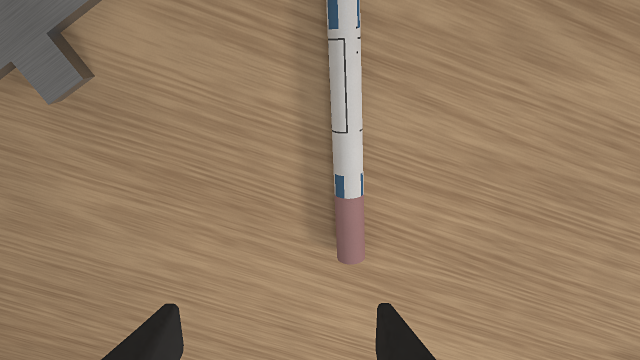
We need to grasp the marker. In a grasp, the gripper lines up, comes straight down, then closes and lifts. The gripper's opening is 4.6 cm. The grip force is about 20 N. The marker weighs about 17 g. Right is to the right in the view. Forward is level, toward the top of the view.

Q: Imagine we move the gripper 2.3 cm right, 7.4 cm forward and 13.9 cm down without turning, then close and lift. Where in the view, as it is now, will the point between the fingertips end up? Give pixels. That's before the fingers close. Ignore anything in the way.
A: (347, 9)

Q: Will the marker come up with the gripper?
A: Yes

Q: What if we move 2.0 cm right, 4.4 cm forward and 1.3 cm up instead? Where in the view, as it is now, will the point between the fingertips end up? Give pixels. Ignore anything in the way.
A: (378, 167)

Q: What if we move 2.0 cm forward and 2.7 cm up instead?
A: (259, 335)

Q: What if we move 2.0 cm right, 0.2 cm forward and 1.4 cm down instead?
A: (359, 285)

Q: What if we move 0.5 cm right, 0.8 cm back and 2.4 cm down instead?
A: (304, 294)
